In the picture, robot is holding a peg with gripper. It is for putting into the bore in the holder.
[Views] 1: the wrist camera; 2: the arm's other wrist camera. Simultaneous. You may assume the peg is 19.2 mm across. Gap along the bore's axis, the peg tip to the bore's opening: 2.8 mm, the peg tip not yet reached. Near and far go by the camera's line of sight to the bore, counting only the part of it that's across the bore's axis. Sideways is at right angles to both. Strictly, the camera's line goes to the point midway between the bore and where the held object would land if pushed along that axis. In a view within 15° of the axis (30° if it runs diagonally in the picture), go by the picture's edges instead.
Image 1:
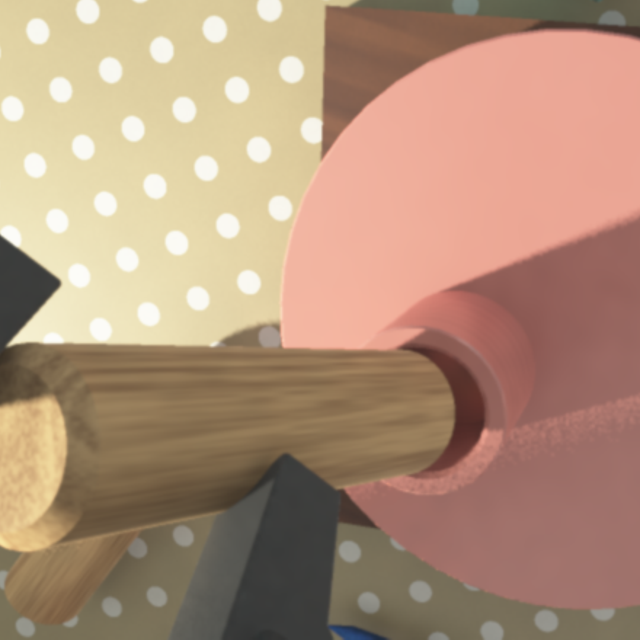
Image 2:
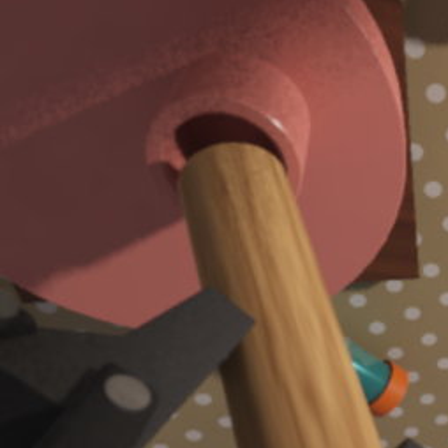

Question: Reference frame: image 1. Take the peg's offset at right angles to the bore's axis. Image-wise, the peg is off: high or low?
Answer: High

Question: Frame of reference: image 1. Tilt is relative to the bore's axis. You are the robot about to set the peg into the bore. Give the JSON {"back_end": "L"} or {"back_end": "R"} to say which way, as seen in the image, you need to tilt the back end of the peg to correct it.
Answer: {"back_end": "R"}

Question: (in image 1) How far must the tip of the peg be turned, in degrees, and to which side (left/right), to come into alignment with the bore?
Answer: 13 degrees, left

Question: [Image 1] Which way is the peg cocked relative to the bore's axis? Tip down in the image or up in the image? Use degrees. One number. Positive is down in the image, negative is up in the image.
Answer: 15

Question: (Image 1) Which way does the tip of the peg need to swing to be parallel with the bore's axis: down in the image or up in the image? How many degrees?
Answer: 15 deg up
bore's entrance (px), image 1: (419, 412)
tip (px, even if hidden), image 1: (406, 411)
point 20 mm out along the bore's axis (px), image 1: (379, 459)
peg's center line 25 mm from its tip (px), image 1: (311, 420)
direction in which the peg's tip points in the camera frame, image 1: [0.41, 0.07, 0.91]
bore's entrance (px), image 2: (225, 167)
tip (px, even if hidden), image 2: (232, 177)
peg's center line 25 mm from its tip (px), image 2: (258, 268)
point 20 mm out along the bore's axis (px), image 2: (207, 217)
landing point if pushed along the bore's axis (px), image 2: (234, 171)
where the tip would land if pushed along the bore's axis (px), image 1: (411, 405)
